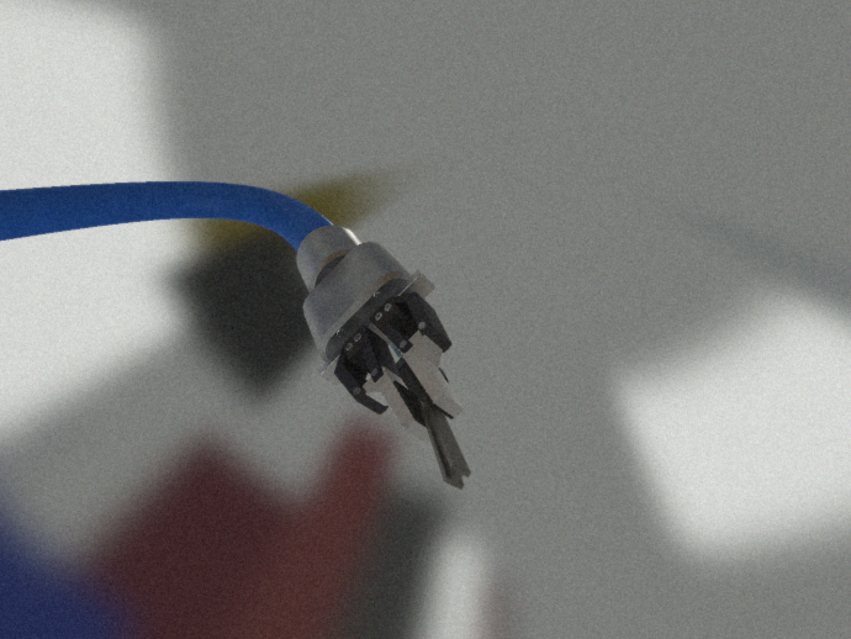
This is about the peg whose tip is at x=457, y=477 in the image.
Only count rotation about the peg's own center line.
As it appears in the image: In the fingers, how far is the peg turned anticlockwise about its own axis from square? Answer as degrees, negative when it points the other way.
+17
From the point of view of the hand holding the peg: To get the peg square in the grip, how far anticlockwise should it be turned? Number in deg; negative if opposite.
+17
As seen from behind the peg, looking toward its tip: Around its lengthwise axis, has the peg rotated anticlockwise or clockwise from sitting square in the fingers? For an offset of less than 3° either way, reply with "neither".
Clockwise
